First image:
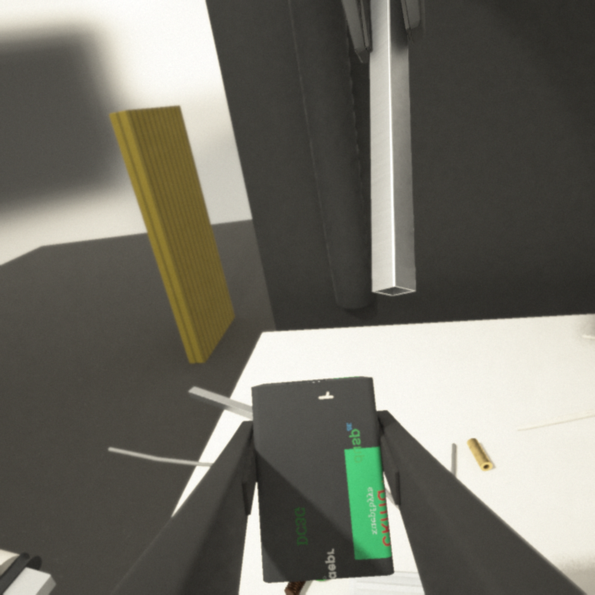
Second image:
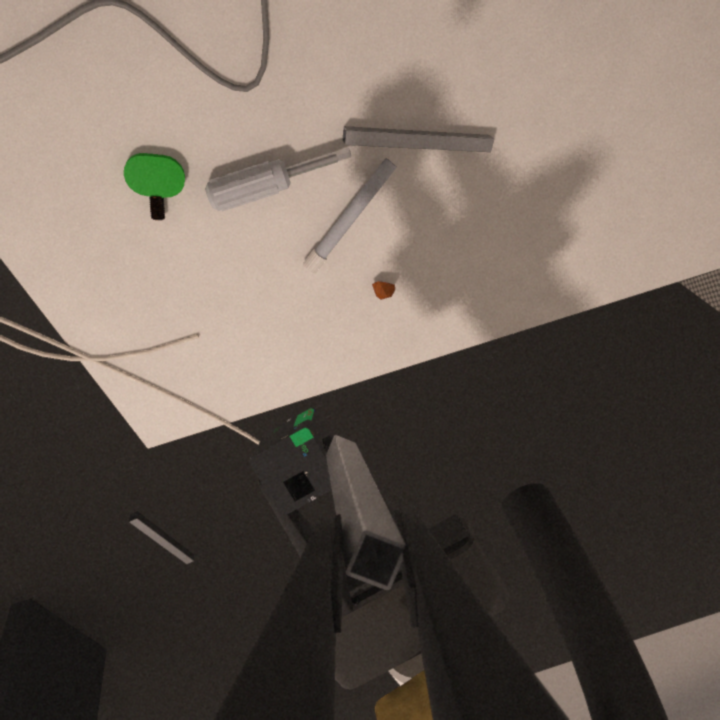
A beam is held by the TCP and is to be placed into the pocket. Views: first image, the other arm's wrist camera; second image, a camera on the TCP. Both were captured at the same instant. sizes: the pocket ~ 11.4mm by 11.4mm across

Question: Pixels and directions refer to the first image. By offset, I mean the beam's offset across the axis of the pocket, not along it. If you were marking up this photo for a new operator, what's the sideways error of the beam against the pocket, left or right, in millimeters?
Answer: Right, 28.7 mm
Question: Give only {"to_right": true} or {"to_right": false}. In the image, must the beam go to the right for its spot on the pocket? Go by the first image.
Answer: {"to_right": false}
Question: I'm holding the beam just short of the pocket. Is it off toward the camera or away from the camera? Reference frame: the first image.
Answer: It's off away from the camera.
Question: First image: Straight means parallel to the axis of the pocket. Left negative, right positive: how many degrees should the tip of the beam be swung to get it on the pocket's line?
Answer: 6°
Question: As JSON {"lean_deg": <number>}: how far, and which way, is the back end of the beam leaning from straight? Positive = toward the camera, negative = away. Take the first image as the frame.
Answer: {"lean_deg": -3}
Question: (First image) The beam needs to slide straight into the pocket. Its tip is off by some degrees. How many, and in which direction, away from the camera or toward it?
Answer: 3 degrees, toward the camera.
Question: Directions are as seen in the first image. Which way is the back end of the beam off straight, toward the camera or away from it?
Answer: Away from the camera, by 3°.
